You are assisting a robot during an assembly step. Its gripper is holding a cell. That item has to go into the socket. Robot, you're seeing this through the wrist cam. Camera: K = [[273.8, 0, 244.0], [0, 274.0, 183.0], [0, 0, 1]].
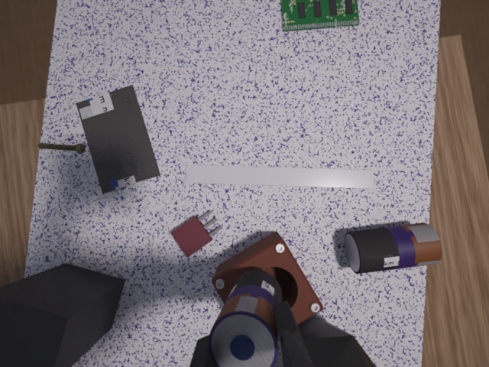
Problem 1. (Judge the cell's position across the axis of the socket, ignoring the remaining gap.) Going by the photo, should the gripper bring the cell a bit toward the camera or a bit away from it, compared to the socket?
A bit away from the camera, 2.7 mm.
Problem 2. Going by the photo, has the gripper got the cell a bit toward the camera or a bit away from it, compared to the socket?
A bit toward the camera, 2.7 mm.
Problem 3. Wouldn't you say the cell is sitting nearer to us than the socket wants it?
Yes
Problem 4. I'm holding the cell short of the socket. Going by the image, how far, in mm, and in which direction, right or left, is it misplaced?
11.8 mm, left
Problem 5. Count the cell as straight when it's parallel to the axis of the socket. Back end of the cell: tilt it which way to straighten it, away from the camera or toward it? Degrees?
Toward the camera, 2°
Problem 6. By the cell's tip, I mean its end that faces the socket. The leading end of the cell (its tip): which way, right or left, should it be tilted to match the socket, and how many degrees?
Left, 9°
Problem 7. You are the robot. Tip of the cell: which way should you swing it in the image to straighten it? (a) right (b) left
b
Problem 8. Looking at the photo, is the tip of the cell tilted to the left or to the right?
To the right.
